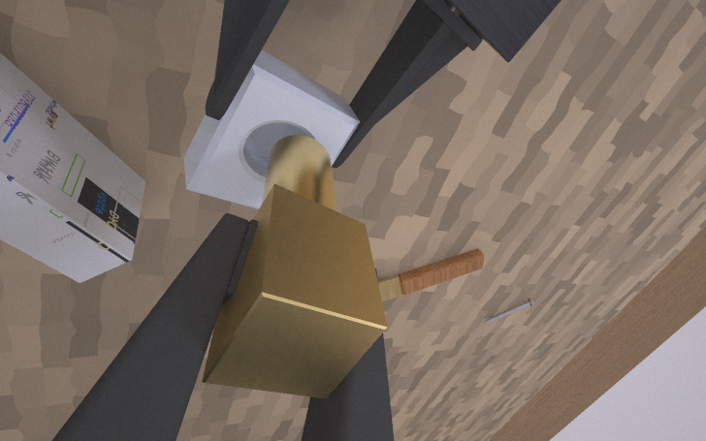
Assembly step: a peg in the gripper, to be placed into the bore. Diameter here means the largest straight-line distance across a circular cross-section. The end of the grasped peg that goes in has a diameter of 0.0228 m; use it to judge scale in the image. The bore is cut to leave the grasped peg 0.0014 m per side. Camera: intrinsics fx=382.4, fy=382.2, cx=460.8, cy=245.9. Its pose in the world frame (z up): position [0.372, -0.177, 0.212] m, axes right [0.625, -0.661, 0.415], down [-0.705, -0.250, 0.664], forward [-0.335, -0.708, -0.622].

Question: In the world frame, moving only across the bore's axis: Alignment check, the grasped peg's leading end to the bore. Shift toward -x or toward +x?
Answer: -x

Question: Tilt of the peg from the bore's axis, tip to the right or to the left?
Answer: Right

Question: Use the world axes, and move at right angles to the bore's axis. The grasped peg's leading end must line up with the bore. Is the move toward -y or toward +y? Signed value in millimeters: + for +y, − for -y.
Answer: 6.8

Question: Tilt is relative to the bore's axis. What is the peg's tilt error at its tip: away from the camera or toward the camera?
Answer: The tip is off by 9° away from the camera.

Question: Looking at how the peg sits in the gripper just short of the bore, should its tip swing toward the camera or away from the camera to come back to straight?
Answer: Its tip should swing 9° toward the camera.

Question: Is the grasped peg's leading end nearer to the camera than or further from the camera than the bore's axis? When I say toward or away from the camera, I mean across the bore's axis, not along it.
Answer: Further

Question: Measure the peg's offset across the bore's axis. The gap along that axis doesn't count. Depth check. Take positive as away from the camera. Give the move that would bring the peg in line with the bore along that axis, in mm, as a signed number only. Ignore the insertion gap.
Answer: -3.6

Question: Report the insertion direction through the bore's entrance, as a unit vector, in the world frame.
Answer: [-0.01, 0.06, -1.00]

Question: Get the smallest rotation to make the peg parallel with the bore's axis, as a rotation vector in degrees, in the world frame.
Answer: [13, 0, 0]

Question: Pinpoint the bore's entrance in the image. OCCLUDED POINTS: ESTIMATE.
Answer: [281, 155]

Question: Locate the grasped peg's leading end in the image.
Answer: [300, 162]

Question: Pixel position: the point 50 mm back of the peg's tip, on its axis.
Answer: [300, 234]

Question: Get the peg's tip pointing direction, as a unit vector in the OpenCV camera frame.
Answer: [-0.30, -0.60, 0.74]

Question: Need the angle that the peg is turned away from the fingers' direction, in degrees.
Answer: 27°

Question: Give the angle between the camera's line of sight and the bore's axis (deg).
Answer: 32°

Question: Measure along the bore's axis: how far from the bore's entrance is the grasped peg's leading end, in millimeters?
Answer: 2.8 mm

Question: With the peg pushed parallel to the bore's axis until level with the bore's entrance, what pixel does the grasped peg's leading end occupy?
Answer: [299, 158]

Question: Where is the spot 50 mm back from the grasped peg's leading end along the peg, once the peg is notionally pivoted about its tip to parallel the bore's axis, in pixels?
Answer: [334, 246]
